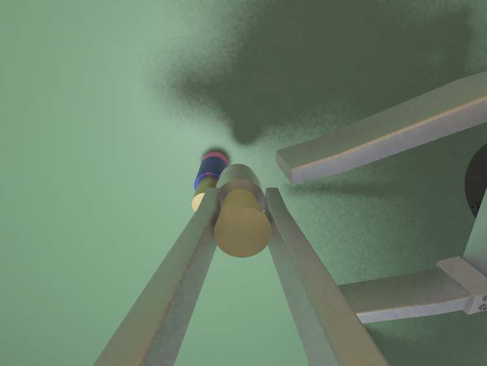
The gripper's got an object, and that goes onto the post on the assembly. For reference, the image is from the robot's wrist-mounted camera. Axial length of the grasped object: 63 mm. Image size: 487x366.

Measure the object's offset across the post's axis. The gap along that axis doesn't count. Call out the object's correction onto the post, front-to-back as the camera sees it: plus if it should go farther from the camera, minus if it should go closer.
+24 mm

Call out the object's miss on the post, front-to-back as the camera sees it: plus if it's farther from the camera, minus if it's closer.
-24 mm

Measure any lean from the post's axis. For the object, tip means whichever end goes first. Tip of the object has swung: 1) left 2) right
1

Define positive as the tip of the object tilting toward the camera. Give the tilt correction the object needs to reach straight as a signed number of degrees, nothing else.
8

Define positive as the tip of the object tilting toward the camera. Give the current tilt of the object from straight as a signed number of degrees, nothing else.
-8

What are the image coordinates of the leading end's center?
[237, 181]

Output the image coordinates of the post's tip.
[205, 205]

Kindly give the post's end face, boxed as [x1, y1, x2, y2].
[191, 192, 219, 216]

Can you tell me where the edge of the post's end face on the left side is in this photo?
[191, 203]

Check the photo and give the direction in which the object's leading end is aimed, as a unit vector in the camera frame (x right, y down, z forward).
[-0.05, -0.35, 0.94]

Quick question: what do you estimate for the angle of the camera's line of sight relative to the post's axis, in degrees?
33°

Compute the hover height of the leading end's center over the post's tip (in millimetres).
4 mm

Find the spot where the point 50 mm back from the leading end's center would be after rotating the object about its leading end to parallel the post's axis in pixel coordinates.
[235, 230]

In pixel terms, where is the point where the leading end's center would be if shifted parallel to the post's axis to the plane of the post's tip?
[238, 178]

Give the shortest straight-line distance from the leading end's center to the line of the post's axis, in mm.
30 mm
